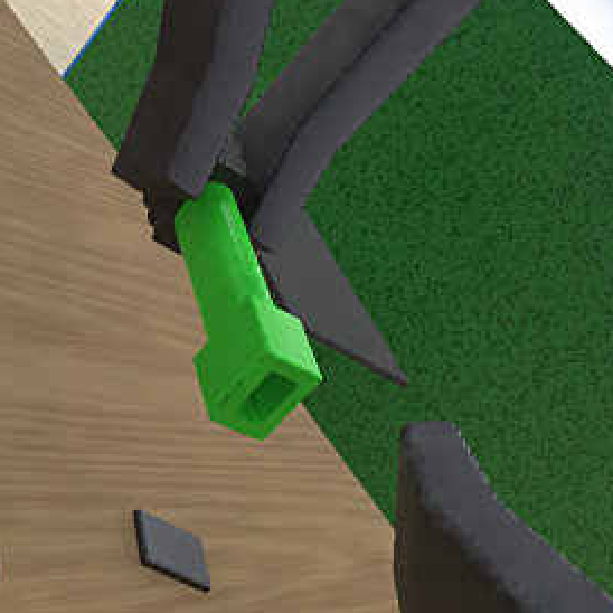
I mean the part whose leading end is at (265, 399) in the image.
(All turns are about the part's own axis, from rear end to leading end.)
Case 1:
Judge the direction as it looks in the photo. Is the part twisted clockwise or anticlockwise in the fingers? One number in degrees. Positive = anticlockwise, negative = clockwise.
4.1
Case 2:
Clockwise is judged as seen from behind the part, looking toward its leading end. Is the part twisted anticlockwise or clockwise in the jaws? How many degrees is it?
clockwise, 4.1 degrees
